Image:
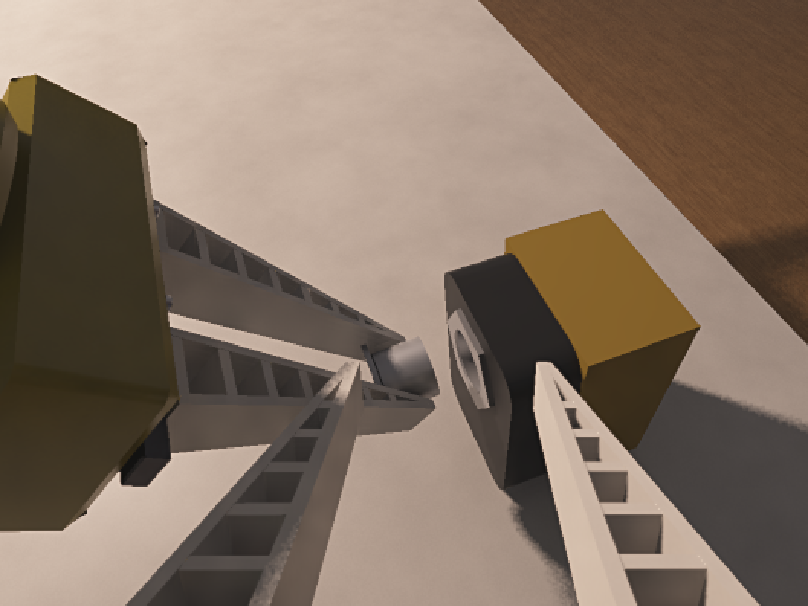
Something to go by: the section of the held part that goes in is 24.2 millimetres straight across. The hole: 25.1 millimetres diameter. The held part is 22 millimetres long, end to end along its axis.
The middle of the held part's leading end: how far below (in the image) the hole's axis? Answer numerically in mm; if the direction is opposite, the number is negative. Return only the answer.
-3.4
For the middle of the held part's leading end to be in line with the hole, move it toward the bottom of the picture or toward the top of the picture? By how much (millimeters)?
Down, 3.4 mm
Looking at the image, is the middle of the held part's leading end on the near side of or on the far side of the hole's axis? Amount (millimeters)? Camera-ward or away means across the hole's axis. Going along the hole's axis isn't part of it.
Can't tell exactly from this view: somewhere between 5.0 mm to the near side and 8.0 mm to the far side. A closer look or another angle would help.
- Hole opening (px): [467, 361]
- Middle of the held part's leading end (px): [428, 365]
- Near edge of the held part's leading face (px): [431, 364]
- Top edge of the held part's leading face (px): [417, 336]
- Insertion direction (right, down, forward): [0.93, -0.31, 0.20]
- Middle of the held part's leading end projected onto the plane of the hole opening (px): [463, 354]
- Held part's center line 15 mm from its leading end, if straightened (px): [391, 378]
